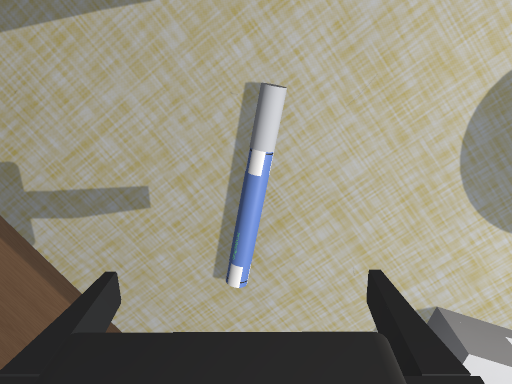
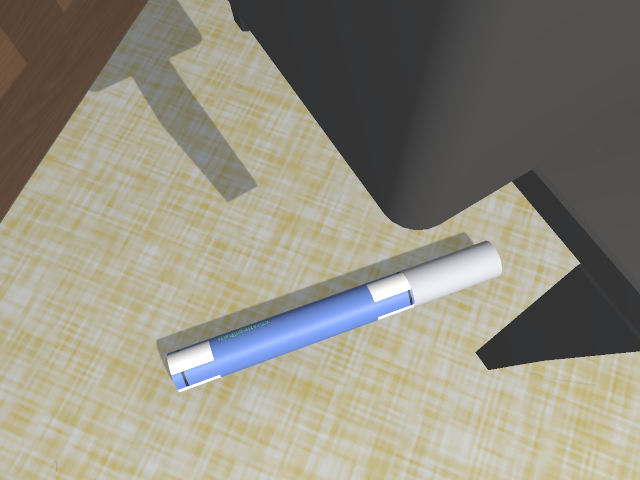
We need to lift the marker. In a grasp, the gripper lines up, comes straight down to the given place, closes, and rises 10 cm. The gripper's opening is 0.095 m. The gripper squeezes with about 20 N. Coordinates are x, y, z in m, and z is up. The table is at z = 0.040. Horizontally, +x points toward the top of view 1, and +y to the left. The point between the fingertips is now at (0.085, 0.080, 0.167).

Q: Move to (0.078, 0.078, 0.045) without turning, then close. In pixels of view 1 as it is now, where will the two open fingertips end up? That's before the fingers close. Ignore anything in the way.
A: (185, 195) and (325, 193)

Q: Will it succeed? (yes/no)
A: yes
